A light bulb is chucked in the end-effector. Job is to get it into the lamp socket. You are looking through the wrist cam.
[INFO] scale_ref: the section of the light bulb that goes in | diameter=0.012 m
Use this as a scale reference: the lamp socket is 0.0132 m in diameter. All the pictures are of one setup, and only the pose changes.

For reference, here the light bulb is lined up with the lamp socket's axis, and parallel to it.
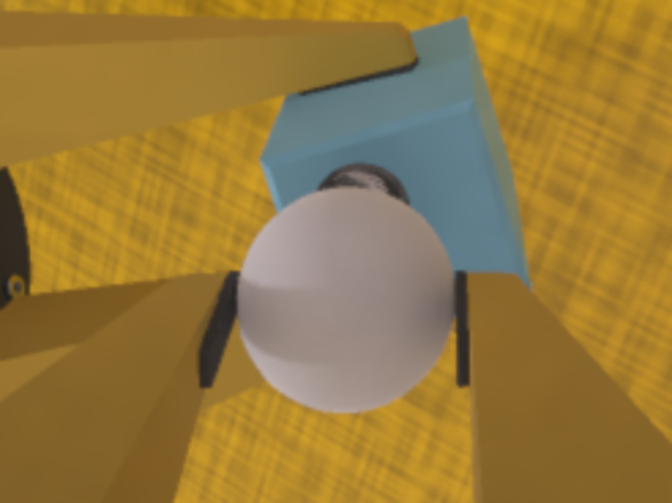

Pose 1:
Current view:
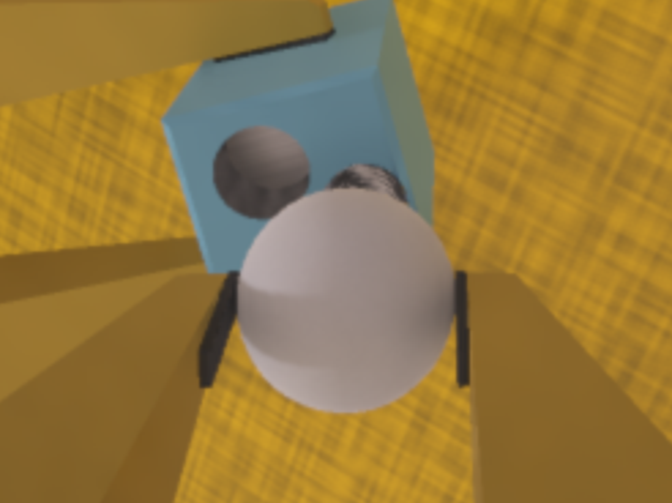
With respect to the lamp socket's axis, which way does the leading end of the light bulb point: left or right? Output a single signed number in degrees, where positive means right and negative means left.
1
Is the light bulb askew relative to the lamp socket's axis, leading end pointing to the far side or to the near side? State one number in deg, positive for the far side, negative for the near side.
-3
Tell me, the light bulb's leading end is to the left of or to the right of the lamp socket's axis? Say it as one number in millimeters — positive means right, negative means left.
14.5
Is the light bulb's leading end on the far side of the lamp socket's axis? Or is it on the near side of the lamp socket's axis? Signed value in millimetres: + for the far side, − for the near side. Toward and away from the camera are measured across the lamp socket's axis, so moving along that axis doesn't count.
0.1
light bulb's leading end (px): (365, 202)
